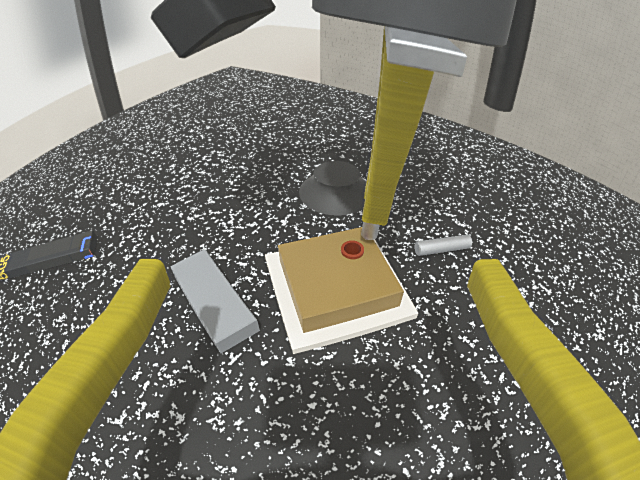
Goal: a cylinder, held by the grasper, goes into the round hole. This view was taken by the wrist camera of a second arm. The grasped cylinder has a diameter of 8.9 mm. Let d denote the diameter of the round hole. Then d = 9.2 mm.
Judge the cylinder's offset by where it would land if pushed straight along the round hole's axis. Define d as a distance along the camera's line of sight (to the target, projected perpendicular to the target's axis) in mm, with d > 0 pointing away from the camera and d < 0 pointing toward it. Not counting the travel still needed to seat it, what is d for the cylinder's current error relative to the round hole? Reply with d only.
9.4
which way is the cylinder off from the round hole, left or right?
right
